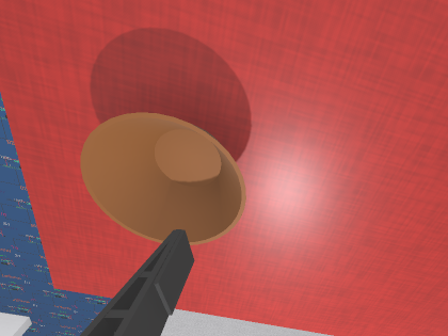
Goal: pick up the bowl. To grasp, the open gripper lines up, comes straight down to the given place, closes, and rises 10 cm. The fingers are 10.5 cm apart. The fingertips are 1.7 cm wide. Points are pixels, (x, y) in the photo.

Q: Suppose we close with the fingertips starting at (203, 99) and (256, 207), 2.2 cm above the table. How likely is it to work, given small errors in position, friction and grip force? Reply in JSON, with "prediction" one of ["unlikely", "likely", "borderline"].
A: {"prediction": "unlikely"}
